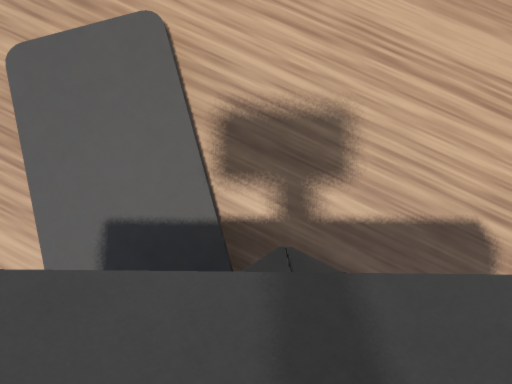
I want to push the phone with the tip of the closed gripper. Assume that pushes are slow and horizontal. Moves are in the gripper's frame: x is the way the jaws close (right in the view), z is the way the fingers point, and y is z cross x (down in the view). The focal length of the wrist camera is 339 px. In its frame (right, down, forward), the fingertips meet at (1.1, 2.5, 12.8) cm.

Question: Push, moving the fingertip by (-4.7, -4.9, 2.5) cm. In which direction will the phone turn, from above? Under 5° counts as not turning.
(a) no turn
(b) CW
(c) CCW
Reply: c

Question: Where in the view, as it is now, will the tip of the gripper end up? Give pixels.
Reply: (167, 117)

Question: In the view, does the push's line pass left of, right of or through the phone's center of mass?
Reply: Right of it
